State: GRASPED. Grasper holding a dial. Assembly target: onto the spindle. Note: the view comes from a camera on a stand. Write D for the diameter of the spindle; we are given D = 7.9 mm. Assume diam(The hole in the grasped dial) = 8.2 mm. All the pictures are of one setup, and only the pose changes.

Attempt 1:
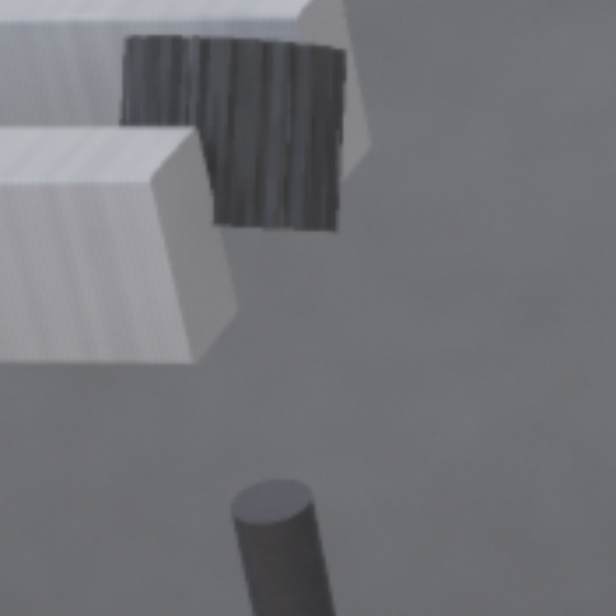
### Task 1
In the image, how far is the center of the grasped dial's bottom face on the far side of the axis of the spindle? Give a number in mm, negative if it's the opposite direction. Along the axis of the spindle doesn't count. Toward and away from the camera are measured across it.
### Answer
-4.5

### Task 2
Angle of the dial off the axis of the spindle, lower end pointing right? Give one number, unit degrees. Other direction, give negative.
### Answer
-15
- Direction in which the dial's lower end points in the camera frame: [-0.06, 1.00, 0.01]
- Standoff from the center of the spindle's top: 31.6 mm

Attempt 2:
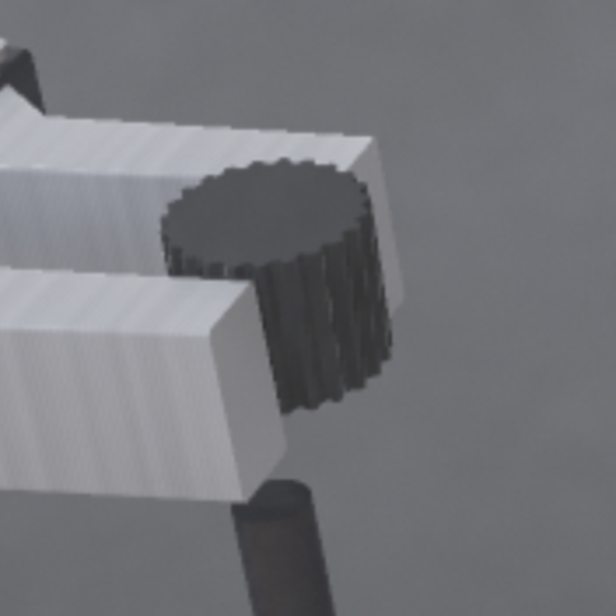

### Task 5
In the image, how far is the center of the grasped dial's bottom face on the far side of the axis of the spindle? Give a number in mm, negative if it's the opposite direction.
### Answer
+7.6

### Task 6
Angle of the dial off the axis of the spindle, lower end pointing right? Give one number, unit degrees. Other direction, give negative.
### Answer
-1
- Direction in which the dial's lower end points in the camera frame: [0.11, 0.85, 0.52]
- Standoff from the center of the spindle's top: 10.7 mm
